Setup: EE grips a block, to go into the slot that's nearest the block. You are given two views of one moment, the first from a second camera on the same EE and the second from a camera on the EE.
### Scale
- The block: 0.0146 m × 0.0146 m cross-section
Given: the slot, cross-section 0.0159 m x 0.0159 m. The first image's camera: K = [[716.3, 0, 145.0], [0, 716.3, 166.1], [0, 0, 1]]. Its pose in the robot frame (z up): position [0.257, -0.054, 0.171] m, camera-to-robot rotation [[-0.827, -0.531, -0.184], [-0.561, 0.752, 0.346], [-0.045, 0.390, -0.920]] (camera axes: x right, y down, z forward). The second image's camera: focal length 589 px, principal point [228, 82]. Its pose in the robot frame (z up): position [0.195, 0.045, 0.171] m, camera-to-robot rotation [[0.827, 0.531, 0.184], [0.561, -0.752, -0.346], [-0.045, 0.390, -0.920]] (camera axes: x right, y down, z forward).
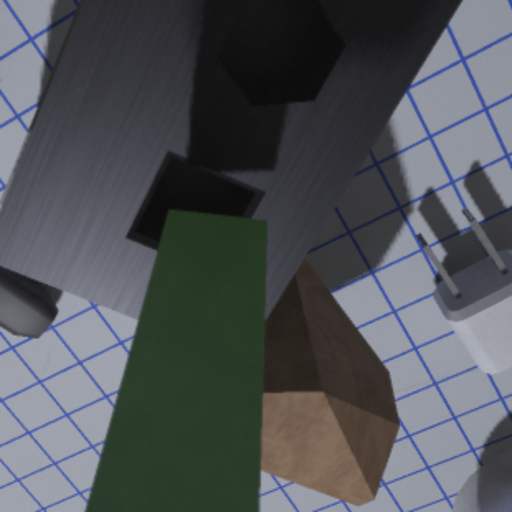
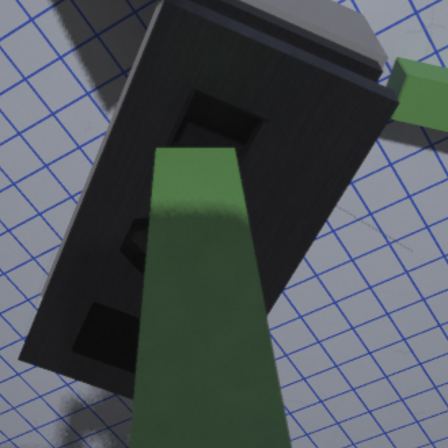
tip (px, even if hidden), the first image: [214, 254]
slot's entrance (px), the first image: [194, 215]
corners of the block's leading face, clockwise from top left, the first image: [172, 211], [264, 221], [254, 296], [168, 285]
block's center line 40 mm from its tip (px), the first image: [183, 465]
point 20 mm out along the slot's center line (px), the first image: [196, 277]
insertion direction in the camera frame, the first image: [0.05, -0.39, 0.92]
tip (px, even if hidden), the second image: [194, 181]
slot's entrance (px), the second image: [214, 139]
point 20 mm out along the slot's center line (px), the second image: [207, 192]
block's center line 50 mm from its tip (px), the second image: [204, 405]
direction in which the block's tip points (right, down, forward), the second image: [-0.08, -0.34, 0.94]
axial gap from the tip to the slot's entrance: 15 mm
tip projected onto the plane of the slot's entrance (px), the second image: [201, 143]
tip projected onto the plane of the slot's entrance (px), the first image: [210, 210]
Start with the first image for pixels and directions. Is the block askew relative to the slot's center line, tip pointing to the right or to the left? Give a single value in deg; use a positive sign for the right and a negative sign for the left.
+7
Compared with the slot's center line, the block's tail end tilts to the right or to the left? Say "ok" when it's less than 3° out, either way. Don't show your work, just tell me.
left
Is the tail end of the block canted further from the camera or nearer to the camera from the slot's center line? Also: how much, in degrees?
further, 2°
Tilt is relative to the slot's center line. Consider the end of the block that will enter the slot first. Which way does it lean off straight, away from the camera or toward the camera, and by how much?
Toward the camera, 2°
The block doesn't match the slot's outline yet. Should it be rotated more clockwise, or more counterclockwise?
It should be rotated more clockwise.
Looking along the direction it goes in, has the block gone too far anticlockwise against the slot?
Yes
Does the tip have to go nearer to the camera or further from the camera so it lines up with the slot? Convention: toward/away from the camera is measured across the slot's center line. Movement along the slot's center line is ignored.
further
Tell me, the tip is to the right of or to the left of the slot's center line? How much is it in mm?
right, 3 mm
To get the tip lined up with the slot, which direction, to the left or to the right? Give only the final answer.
left
